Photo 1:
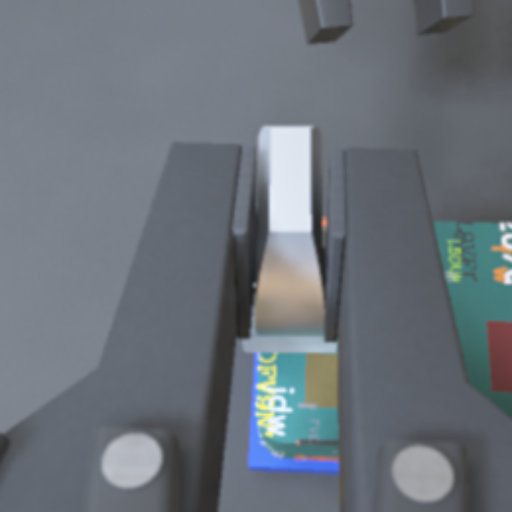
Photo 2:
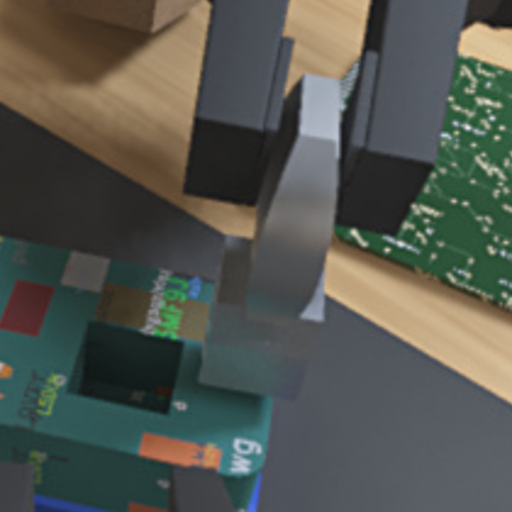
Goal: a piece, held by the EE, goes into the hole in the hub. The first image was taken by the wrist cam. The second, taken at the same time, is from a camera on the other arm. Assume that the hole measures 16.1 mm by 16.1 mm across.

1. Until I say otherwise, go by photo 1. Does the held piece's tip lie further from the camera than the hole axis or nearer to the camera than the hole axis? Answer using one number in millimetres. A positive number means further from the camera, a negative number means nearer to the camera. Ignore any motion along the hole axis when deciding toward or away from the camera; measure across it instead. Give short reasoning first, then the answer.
Photo 1: tip at (289, 309), hole at (397, 306)
Photo 2: tip at (249, 358), hole at (126, 366)
Let g be the gap along the axis, d the offset away from photo 1's camera, and s the offset to the right in photo 1
s ≈ -17.6 mm
In photo 1 it looks -6.9 mm out along the axis: 0.35 g + 0.92 d + 0.17 s = -6.9
In photo 2 it looks 4.2 mm out along the axis: 0.67 g - 0.72 d + 0.19 s = 4.2
Solving: g = 4.8 mm, d = -6.1 mm
=> -6.1
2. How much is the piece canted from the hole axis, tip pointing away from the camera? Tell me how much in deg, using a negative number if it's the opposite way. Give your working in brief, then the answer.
If it were straight, the piece would be seen about 19° from end-on
It's seen about 19° from end-on
Its rear end leans 19 - 19 = 0°
=> 0
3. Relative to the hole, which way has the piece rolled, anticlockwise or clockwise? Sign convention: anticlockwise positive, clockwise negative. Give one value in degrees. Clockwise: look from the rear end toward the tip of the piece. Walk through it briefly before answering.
Across its tip, its midline runs from (247, 309) to (332, 310)
Matched to the hole, that would run from (247, 308) to (332, 311)
So it's rolled about 2° anticlockwise
=> +2
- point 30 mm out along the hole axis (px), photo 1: (423, 235)
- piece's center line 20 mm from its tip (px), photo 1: (289, 264)
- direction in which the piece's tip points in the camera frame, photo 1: [0.01, 0.45, 0.89]
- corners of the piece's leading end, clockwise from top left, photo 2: (209, 318), (297, 334), (292, 400), (200, 383)
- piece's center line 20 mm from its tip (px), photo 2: (276, 263)
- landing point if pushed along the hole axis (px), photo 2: (244, 377)
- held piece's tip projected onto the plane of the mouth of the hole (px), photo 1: (289, 318)
